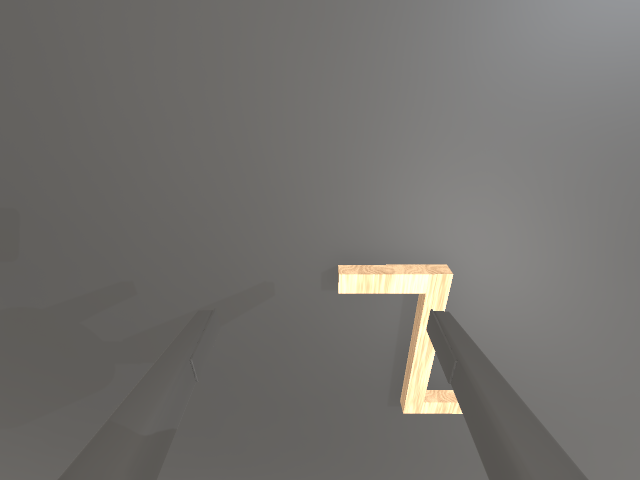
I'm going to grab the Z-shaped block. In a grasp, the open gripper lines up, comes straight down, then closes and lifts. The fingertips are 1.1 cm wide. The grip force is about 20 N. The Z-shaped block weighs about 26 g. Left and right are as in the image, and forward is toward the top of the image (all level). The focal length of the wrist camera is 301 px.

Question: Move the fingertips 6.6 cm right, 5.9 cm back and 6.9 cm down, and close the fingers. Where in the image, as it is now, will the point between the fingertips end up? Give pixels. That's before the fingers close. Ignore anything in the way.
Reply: [417, 314]

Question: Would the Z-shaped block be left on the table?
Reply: No

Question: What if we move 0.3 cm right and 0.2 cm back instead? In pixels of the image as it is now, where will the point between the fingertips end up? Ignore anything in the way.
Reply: [329, 323]

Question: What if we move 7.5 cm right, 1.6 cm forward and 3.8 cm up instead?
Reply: [613, 376]

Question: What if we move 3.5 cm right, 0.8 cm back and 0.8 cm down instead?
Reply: [403, 319]

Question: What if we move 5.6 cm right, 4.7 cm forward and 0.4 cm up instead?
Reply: [505, 214]

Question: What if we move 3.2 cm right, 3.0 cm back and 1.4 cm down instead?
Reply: [390, 347]

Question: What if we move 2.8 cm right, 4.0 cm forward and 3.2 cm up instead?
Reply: [440, 286]

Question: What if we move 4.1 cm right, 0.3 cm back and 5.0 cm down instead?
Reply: [397, 259]

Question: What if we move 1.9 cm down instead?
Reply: [323, 289]
